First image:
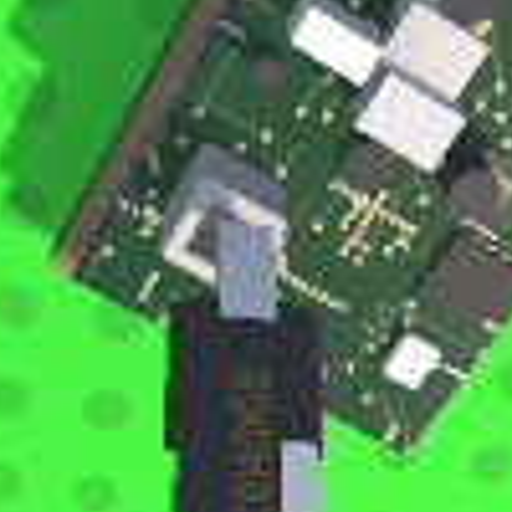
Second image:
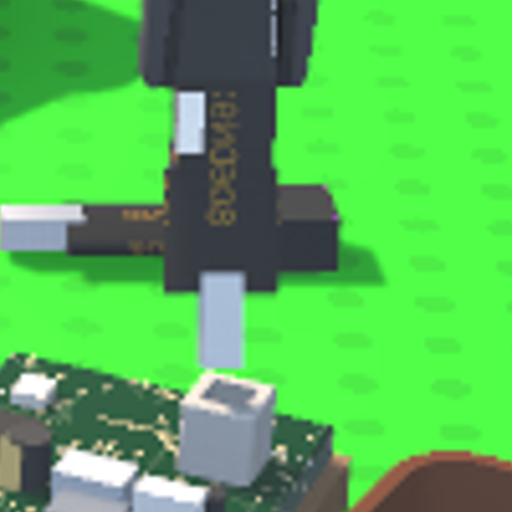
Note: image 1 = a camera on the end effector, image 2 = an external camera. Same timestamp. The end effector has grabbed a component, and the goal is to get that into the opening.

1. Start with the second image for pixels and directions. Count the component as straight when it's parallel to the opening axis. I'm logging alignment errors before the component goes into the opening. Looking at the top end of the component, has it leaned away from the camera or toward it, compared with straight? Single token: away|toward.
away

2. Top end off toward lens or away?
away

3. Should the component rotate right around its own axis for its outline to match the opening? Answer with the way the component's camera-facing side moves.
no

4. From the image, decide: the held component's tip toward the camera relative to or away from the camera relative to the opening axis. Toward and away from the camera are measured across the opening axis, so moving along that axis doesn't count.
toward

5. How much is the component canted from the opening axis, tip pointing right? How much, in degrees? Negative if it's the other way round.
5

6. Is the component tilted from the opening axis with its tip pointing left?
no

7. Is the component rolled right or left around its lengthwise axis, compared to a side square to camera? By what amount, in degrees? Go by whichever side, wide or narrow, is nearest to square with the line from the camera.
Hard to tell from this view: somewhere between 34° left and 23° right. I'd look again from closer, or from another side.
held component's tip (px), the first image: [245, 241]
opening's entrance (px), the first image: [222, 239]
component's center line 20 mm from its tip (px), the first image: [244, 378]
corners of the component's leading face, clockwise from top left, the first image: [221, 219], [275, 224], [268, 261], [216, 257]
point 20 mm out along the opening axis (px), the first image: [223, 314]
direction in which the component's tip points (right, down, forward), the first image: [0.01, -0.86, 0.50]
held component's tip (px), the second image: [219, 366]
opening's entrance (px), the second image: [229, 393]
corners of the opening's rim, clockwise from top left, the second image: [214, 378], [259, 389], [244, 409], [199, 398]
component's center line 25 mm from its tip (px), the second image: [221, 199]
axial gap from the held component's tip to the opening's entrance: 6 mm
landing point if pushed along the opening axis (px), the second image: [216, 402]
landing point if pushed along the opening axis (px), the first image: [244, 220]

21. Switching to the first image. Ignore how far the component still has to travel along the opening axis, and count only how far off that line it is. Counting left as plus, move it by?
3 mm

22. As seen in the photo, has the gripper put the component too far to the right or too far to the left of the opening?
It has put it too far to the right.

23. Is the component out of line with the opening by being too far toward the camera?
Yes

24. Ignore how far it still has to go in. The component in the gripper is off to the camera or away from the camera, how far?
To the camera, 2 mm.

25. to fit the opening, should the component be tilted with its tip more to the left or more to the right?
left

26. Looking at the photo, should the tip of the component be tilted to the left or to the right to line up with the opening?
To the left.
